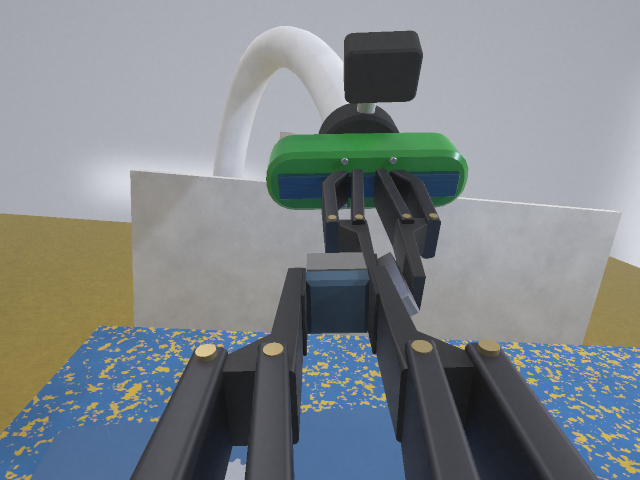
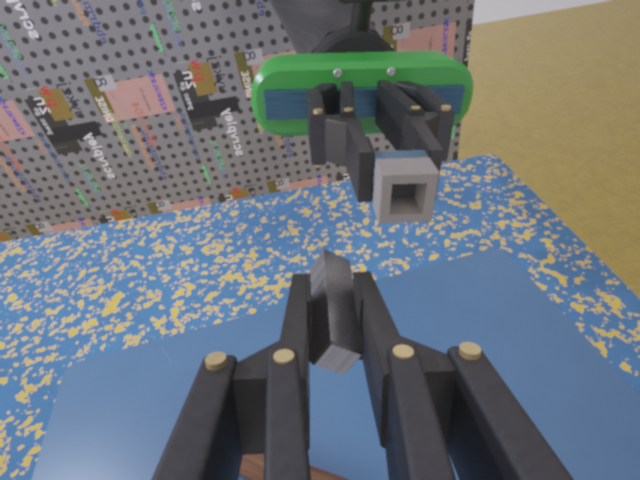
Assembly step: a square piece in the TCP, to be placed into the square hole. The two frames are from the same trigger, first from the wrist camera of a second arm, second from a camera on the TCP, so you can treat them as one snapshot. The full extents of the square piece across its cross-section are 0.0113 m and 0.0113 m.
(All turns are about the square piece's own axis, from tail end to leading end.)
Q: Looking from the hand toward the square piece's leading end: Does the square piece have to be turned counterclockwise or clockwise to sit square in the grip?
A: Counterclockwise
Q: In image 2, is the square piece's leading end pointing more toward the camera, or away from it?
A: Away
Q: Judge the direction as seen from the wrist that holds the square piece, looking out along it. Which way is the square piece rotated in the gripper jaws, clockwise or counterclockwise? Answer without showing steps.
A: Clockwise
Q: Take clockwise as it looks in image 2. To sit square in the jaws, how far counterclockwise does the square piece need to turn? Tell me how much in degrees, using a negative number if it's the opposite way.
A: +30
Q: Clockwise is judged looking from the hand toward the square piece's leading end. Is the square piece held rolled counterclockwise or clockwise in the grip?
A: Clockwise
